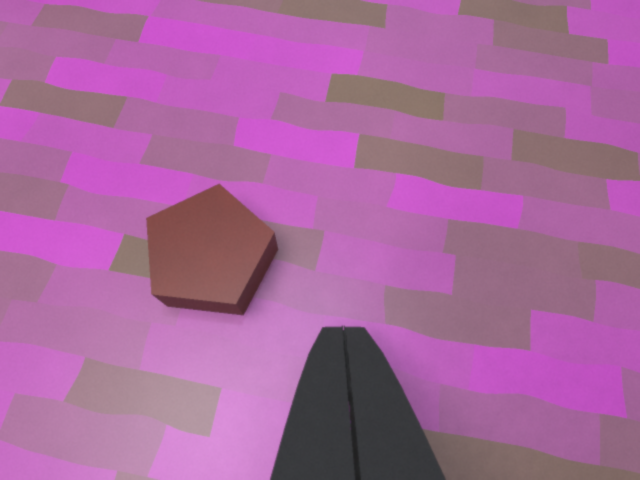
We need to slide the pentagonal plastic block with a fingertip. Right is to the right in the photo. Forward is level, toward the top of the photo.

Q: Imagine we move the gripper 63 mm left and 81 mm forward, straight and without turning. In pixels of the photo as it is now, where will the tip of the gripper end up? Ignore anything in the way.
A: [196, 146]

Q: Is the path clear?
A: No.

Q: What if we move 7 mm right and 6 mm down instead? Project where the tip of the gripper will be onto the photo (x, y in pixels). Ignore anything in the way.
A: [360, 333]

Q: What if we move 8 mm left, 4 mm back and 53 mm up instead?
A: [324, 309]

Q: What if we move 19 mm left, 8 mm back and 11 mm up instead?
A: [289, 347]

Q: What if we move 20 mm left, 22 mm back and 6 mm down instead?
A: [289, 393]

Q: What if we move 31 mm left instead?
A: [259, 330]
